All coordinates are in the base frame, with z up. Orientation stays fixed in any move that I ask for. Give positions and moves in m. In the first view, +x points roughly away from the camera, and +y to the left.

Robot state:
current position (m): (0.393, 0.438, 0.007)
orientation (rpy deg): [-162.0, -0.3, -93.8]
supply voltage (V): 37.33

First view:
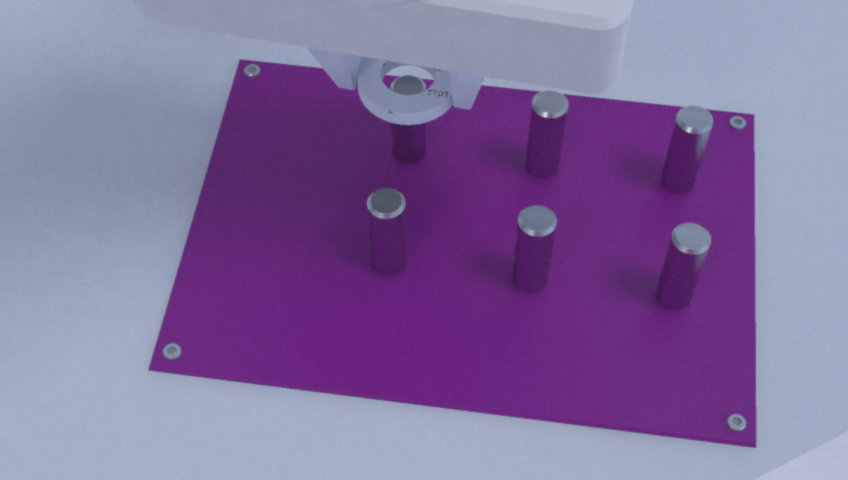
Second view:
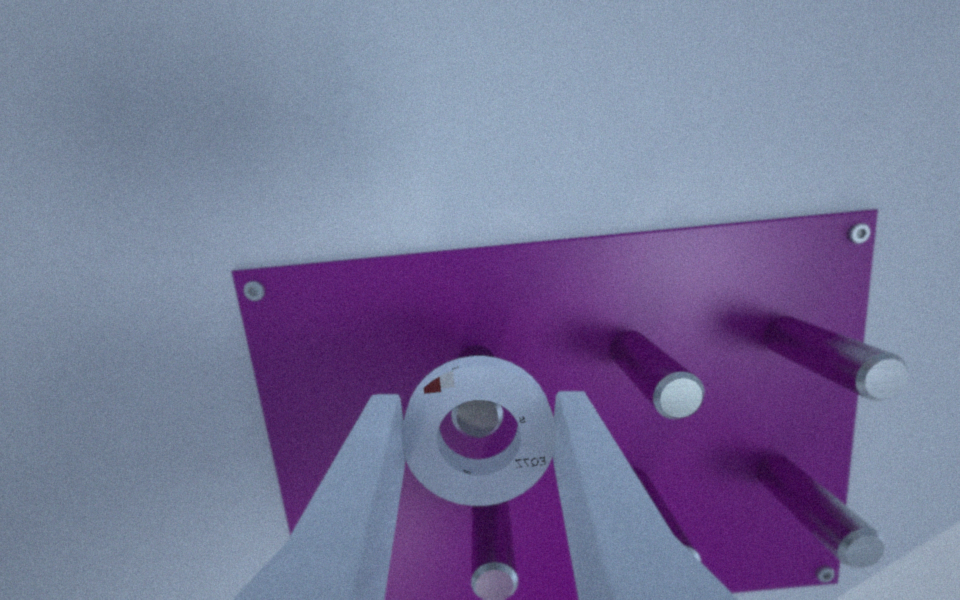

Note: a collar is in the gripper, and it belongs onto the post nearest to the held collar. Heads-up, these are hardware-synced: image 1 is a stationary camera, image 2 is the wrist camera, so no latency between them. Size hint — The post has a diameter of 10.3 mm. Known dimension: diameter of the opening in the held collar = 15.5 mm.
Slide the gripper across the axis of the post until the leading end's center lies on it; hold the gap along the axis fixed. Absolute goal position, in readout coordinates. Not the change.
(0.394, 0.438, 0.007)

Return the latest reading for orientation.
[-162.0, -0.3, -93.8]
